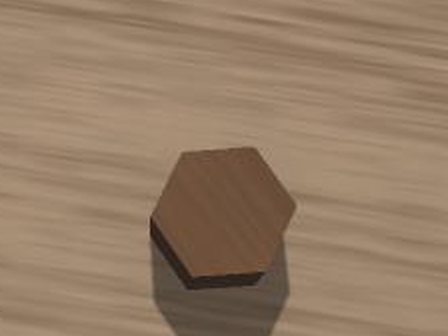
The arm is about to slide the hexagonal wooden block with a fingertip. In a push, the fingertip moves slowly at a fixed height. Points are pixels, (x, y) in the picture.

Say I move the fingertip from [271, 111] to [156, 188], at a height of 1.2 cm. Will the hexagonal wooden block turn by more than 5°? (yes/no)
yes
